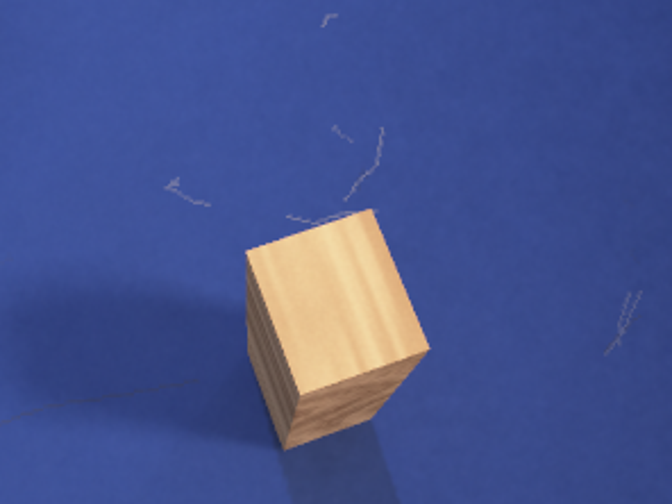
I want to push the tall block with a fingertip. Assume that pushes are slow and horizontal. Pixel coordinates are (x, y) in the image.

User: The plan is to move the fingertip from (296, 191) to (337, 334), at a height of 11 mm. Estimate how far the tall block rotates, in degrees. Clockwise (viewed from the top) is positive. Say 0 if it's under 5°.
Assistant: 26
